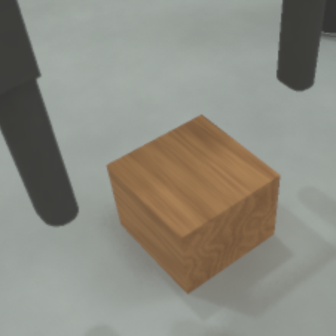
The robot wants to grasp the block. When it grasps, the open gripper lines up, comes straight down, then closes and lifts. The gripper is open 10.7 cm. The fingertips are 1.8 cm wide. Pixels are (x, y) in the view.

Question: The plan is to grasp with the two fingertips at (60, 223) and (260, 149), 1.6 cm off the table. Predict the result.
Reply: It's held firmly, and lifts cleanly.
